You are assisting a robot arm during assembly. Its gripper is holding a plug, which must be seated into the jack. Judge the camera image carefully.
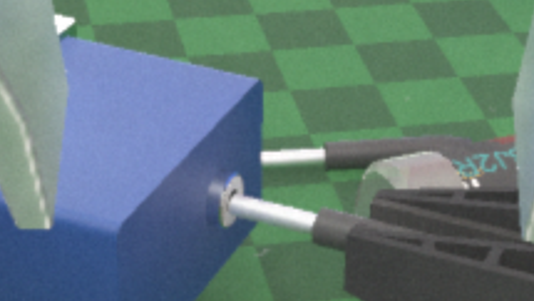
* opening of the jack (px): (232, 201)
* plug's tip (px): (231, 203)
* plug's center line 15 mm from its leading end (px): (304, 222)
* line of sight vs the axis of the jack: 69.2 degrees
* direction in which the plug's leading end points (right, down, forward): [-0.92, -0.28, 0.27]
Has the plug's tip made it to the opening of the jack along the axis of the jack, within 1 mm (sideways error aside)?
yes
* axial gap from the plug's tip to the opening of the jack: 0.6 mm
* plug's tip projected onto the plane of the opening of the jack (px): (228, 203)
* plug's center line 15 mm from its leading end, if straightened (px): (304, 222)
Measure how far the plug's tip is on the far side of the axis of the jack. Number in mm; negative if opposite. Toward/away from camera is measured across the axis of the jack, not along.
-1.7
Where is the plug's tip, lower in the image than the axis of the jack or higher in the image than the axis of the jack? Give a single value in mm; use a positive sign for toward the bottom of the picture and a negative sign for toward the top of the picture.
0.6
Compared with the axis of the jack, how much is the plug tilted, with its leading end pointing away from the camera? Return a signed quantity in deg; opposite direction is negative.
0.0
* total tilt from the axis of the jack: 0.0 degrees
